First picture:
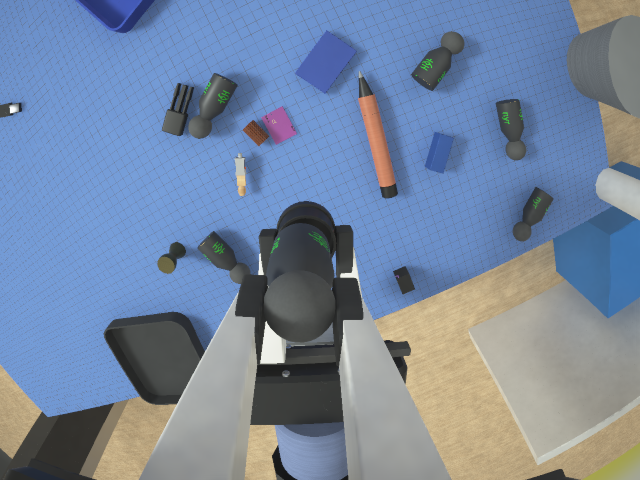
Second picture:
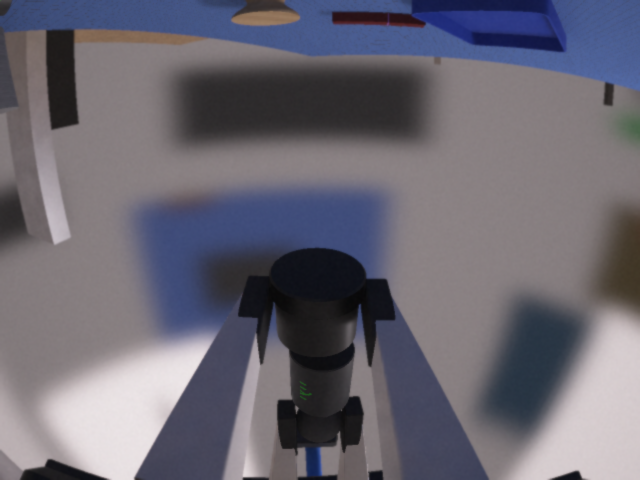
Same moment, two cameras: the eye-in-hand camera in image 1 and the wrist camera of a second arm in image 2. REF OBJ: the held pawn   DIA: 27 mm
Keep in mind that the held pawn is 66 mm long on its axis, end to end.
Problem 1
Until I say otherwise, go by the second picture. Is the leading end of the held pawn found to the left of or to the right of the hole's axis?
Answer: Right
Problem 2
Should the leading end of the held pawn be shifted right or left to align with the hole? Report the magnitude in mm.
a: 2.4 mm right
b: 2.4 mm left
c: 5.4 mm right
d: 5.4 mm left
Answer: b
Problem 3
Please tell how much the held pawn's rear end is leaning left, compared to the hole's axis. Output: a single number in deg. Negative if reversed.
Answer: 0
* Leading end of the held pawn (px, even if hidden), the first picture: (301, 250)
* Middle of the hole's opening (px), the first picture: (306, 244)
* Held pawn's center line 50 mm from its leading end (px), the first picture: (299, 300)
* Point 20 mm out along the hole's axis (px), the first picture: (306, 259)
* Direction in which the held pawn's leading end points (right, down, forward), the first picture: [-0.04, -0.32, 0.95]
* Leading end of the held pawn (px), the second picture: (322, 346)
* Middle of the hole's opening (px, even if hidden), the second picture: (316, 329)
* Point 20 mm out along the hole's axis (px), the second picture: (315, 363)
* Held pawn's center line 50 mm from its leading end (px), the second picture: (319, 415)
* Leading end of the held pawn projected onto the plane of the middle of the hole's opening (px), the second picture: (322, 327)
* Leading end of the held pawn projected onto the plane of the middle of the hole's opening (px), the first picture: (301, 242)
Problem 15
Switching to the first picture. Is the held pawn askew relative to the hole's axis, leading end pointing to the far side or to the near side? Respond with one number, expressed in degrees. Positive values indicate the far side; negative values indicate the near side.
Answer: 0
